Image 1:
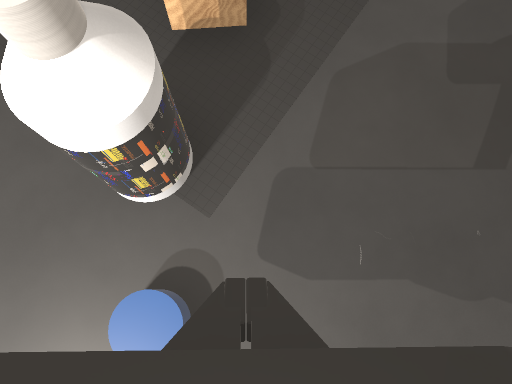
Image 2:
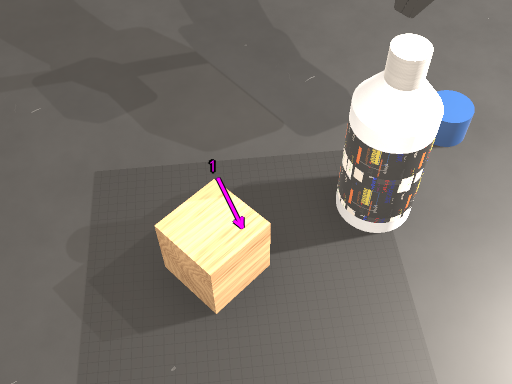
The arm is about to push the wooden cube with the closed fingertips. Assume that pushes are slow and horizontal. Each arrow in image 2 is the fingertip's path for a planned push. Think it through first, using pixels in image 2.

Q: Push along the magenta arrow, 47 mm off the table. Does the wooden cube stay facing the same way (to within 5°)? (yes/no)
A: Center of mass: [215, 246]
Path: [218, 179] to [241, 226]
Looking along the push, its line passes 22 mm left of the center of mass.
Pushing on the left turns it clockwise.
Answer: no
